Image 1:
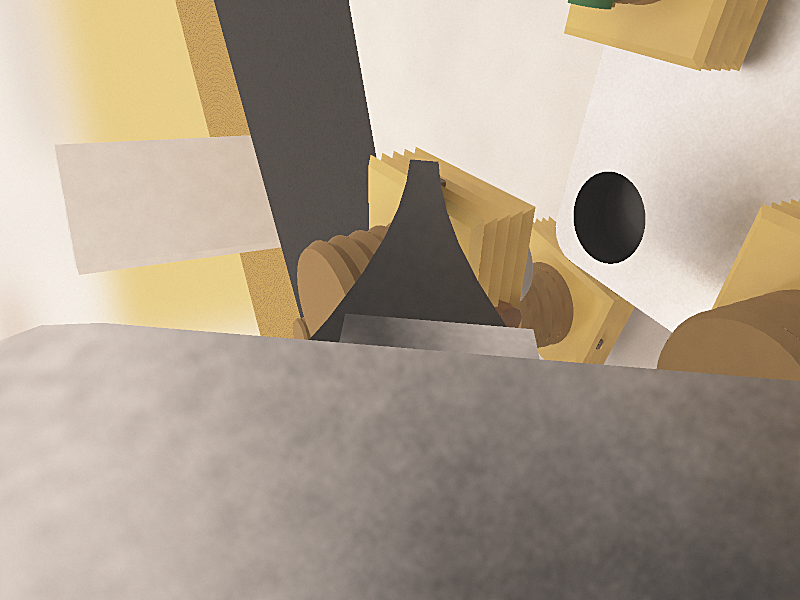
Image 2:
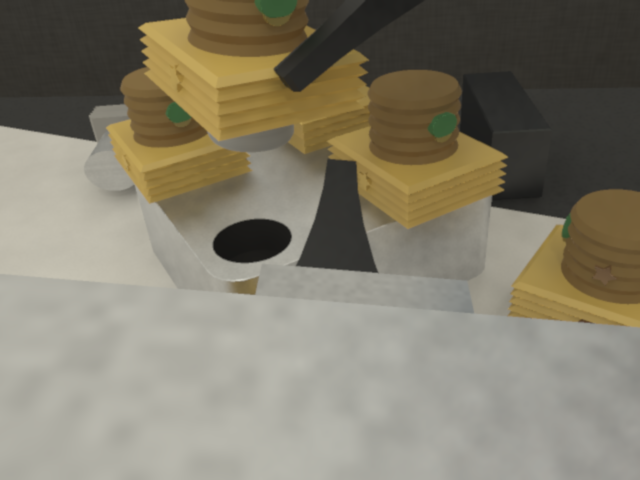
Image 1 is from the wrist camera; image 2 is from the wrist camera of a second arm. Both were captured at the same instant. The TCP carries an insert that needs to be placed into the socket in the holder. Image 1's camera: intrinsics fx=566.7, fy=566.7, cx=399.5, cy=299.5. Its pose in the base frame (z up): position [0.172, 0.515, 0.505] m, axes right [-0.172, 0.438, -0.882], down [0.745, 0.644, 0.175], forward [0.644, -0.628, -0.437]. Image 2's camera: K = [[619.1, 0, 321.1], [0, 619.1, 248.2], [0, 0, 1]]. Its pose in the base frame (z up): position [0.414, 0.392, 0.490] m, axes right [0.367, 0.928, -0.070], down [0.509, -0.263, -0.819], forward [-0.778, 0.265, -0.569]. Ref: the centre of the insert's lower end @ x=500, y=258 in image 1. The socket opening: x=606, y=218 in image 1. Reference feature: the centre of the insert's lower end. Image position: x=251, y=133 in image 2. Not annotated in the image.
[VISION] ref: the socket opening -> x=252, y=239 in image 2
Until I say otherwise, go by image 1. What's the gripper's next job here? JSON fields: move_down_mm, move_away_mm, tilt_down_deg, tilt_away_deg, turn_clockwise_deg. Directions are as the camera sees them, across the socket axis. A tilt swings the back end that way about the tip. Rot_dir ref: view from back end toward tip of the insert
{"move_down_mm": -5.9, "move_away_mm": -0.3, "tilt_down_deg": -6, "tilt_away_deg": 2, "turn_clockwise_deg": 0}
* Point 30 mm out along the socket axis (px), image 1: x=523, y=231
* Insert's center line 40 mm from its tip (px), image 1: x=362, y=301
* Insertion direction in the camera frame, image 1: [0.88, -0.17, 0.44]
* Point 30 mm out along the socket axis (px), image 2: x=238, y=156
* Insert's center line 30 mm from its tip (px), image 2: x=247, y=26
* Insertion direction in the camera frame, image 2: [0.07, 0.82, 0.57]
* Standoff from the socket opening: 38.3 mm
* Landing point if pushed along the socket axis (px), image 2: x=267, y=243
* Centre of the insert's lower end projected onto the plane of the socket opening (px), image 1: x=608, y=239

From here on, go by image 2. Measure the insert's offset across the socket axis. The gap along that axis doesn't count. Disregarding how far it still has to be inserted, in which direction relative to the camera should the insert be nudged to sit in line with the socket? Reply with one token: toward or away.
away

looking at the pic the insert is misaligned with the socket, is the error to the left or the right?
to the right

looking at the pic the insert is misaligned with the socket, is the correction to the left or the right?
to the left
